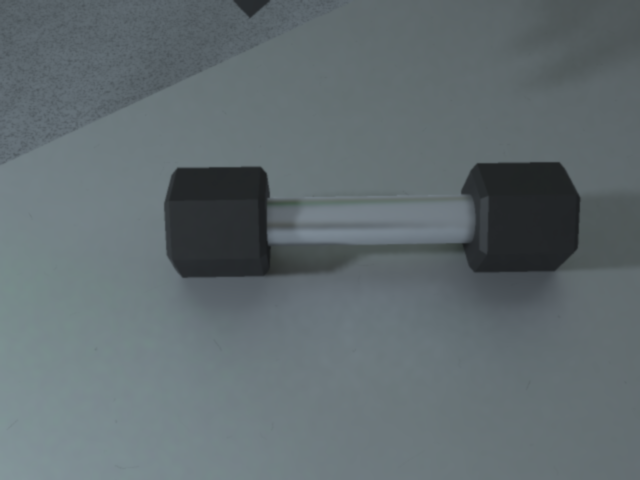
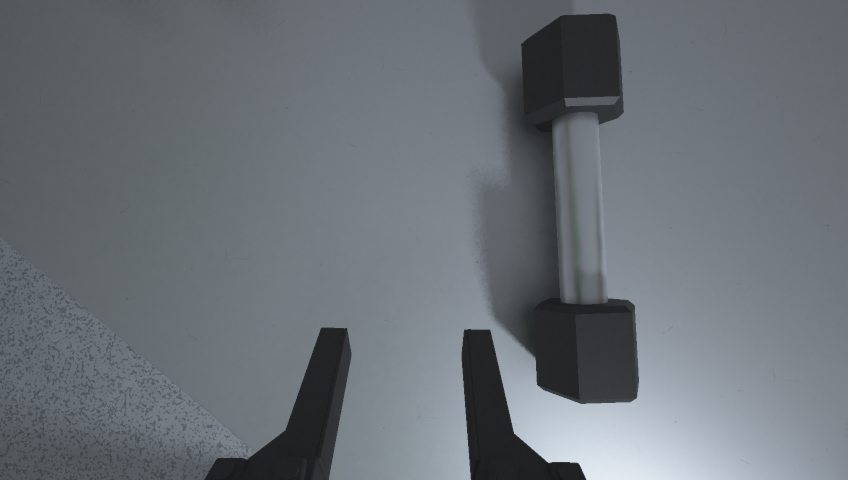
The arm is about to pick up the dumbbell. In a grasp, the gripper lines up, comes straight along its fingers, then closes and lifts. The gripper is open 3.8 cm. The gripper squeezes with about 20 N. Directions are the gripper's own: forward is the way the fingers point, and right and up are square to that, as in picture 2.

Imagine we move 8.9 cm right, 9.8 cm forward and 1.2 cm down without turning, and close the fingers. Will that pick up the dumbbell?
Yes

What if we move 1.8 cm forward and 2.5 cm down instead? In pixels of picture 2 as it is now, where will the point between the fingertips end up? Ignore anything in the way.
(409, 343)

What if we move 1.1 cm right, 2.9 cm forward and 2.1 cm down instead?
(435, 319)

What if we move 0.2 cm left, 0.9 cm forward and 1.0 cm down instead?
(401, 339)

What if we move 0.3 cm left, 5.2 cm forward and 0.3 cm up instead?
(403, 239)
